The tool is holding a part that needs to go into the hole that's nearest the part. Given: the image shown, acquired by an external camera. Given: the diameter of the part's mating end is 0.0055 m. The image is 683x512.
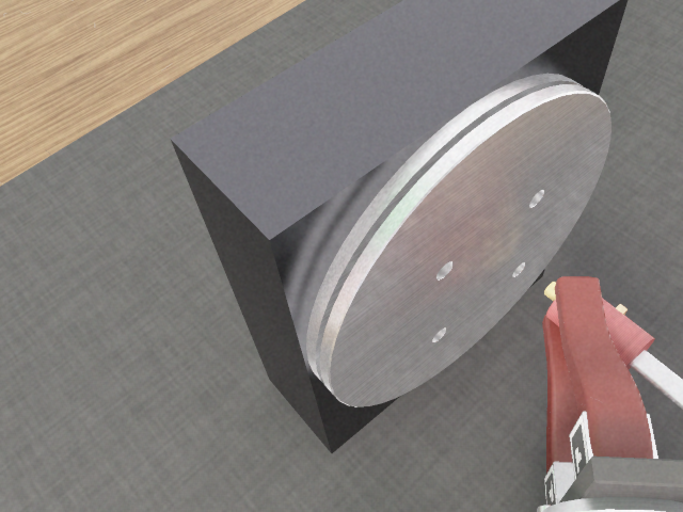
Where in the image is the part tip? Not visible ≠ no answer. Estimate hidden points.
(549, 287)
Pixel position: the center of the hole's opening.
(519, 269)
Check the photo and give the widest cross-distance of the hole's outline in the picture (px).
18 px
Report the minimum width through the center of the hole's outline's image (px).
5 px
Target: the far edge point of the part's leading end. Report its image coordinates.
(550, 288)
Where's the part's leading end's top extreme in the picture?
(554, 281)
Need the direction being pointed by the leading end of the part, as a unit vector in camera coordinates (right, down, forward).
[-0.63, -0.61, 0.48]
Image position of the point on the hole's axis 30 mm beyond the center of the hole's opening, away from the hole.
(589, 326)
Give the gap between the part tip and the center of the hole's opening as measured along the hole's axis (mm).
11.7 mm
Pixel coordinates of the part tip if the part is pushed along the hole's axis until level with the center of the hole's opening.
(523, 266)
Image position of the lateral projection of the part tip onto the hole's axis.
(545, 291)
